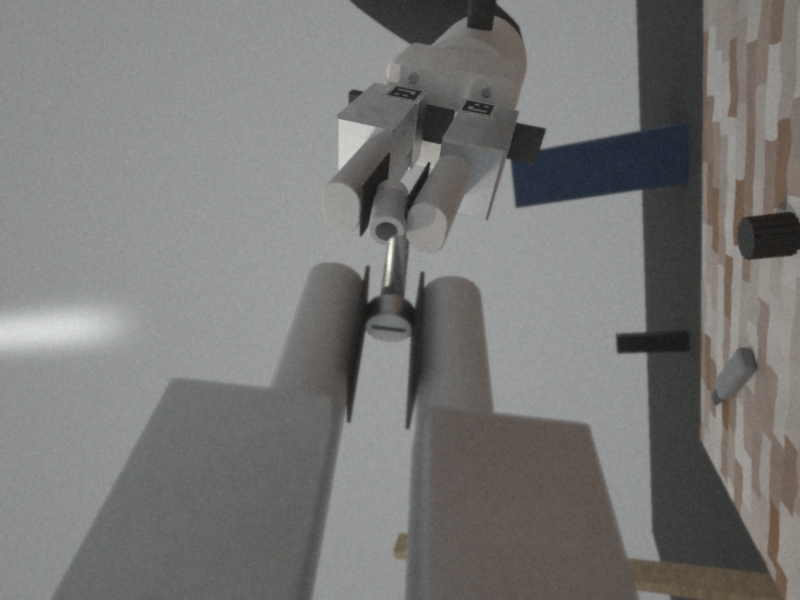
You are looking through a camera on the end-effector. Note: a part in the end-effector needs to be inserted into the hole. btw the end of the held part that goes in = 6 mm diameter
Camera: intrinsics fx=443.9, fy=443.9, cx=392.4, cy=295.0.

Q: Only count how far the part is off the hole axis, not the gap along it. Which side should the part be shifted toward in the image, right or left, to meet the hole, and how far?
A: Left, 4.0 mm
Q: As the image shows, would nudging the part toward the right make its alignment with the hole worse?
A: Yes
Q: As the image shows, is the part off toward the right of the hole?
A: Yes
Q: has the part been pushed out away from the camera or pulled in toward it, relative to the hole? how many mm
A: pulled in toward the camera, 13.1 mm
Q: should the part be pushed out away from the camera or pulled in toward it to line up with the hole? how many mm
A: pushed out away from the camera, 13.1 mm
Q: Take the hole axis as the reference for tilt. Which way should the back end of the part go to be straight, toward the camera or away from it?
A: Toward the camera, by 5°.
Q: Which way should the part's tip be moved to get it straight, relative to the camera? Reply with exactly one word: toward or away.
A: away
